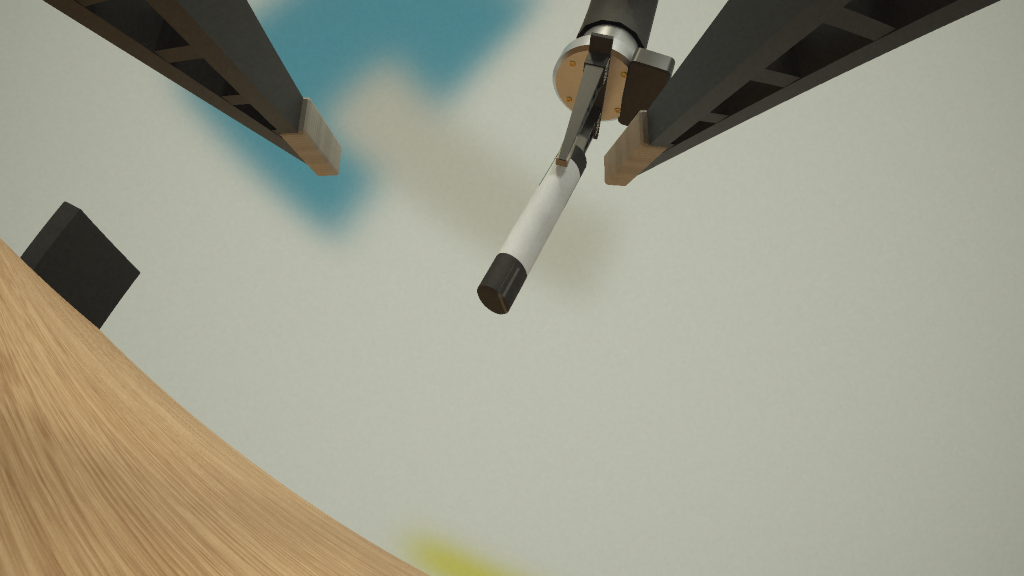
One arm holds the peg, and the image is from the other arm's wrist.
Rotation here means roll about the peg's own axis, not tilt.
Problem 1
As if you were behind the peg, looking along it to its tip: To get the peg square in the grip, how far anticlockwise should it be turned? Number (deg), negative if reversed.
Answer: 13

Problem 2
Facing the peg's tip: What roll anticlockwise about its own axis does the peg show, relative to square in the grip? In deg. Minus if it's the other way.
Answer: 13

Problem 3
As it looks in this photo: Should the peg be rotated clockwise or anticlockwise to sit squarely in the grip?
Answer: Clockwise

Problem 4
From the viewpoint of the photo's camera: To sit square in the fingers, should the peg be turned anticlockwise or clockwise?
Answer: Clockwise
